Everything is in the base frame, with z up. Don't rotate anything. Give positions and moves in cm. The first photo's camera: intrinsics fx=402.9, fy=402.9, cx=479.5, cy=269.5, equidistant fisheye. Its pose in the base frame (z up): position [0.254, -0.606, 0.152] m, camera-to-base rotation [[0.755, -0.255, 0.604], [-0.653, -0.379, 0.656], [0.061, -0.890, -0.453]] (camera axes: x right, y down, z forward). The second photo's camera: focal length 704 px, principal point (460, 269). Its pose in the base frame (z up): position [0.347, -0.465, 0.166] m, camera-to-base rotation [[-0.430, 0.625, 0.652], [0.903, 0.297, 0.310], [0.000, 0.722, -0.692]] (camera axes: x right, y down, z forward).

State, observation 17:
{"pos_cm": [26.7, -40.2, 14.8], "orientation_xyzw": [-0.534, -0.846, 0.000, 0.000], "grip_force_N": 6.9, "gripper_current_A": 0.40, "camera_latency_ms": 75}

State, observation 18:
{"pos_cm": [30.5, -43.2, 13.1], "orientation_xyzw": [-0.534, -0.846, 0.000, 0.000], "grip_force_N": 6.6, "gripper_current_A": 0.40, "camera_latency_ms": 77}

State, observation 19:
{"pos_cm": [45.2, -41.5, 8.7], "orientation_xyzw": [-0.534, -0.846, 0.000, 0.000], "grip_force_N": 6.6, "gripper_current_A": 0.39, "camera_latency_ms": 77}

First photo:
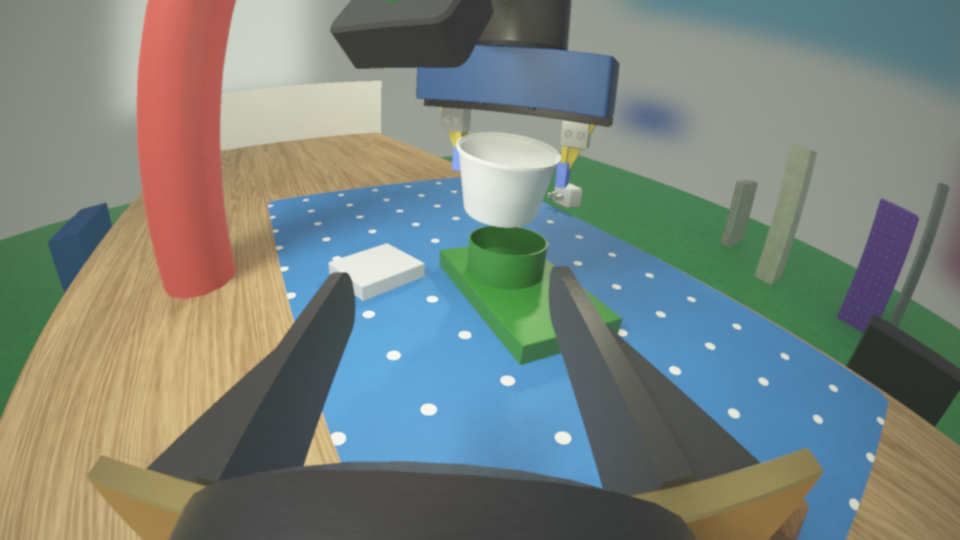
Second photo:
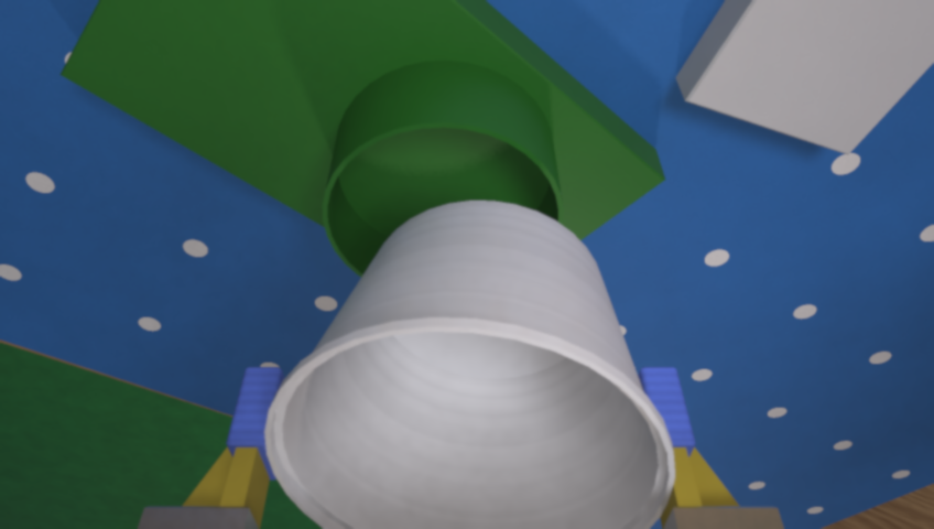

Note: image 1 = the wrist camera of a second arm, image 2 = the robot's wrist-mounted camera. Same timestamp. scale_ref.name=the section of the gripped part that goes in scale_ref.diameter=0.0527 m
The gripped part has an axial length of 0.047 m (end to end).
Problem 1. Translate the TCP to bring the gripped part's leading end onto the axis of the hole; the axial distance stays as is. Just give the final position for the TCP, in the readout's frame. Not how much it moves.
[45.2, -42.6, 8.7]
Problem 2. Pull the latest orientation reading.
[-0.534, -0.846, 0.000, 0.000]
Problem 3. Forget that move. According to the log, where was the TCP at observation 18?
[30.5, -43.2, 13.1]
